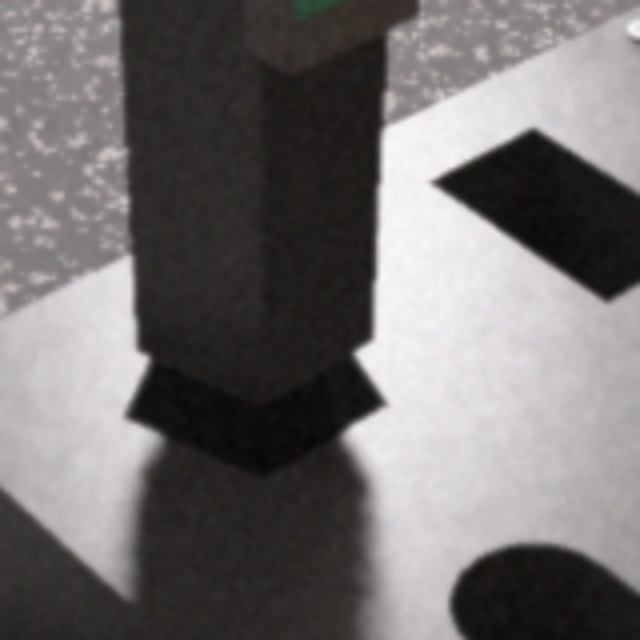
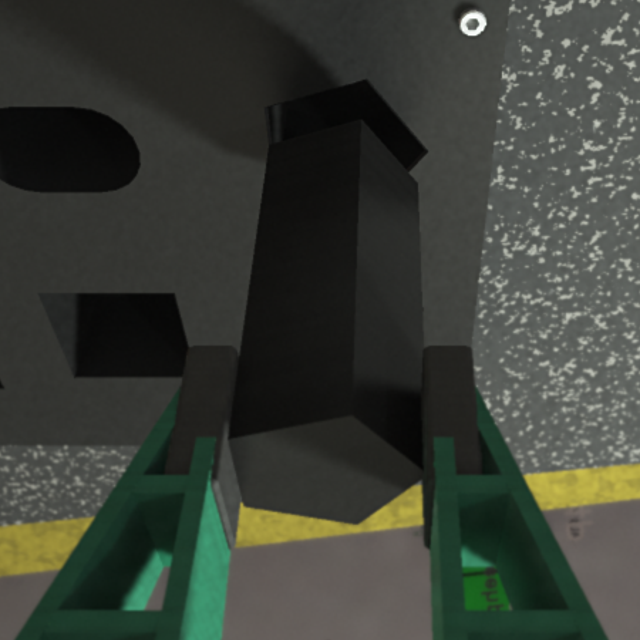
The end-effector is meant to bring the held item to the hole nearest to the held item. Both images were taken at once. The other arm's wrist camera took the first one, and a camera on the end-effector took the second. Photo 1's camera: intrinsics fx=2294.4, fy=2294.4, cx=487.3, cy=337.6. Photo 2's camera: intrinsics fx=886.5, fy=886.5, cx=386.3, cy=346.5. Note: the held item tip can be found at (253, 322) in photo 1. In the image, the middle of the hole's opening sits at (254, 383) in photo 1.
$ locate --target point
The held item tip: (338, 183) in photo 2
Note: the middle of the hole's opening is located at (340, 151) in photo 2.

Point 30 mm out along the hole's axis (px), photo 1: (253, 159)
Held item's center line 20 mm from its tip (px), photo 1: (253, 170)
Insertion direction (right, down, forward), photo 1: [-0.06, 0.77, 0.64]
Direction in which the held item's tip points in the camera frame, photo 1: [-0.06, 0.76, 0.64]
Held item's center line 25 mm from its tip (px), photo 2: (332, 291)
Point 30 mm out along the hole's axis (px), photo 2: (334, 273)
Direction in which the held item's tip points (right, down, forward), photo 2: [0.00, -0.76, 0.65]
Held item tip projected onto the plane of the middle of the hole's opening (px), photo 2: (340, 150)
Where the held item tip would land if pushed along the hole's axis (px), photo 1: (254, 384)

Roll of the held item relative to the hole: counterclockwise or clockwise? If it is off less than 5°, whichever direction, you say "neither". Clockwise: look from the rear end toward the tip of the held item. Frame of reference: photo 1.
neither
